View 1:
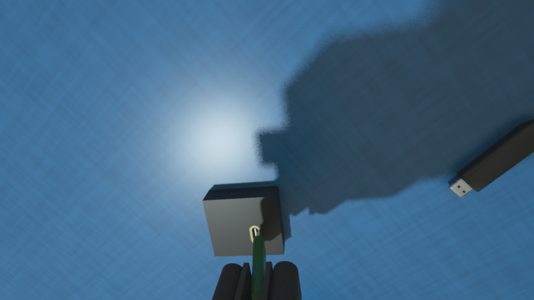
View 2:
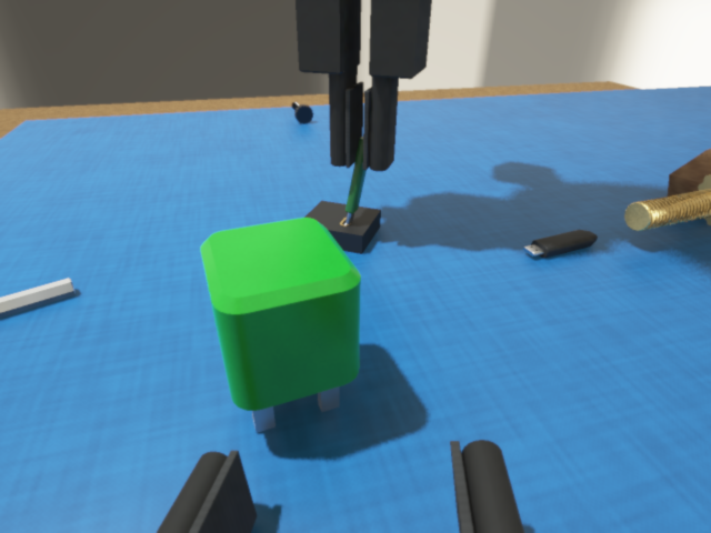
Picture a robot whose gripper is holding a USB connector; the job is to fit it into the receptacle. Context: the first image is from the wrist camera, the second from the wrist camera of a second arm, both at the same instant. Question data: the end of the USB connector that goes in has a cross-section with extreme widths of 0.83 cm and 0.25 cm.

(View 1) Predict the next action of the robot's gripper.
Swing the USB connector's tail end 6° left and 10° away from the camera, pivoting on its tip. Shift the USB connector 2.4 mm left and 1.0 mm toward the camera. Then push it straight in.

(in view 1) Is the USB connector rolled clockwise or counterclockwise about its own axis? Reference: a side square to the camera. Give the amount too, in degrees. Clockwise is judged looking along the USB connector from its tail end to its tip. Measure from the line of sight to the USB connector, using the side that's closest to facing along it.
8° counterclockwise

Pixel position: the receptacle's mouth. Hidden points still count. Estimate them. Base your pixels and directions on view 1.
(255, 234)

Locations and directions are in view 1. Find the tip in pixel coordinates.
(259, 238)

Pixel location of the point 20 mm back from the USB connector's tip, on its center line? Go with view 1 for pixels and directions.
(259, 260)

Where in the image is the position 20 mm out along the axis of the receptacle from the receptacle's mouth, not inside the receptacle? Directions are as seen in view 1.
(249, 262)

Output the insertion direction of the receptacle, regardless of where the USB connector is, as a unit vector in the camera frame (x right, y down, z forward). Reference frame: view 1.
[0.11, -0.34, 0.94]

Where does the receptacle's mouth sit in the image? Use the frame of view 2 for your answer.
(346, 221)

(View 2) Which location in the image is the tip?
(349, 222)

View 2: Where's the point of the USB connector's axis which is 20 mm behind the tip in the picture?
(356, 187)

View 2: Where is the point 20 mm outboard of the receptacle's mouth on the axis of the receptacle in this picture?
(346, 187)

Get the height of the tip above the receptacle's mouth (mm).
0.7

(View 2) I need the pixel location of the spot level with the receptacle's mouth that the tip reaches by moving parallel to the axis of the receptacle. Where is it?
(349, 223)

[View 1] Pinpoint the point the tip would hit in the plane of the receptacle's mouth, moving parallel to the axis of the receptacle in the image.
(259, 237)

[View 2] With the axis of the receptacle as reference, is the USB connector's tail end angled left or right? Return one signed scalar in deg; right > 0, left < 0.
11

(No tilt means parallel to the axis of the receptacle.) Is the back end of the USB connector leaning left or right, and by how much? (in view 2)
Right, 11°

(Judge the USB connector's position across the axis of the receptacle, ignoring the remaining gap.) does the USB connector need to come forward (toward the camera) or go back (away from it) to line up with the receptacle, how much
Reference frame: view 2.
back, 2.2 mm

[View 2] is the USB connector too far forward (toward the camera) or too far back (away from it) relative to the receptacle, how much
too far forward, 2.2 mm
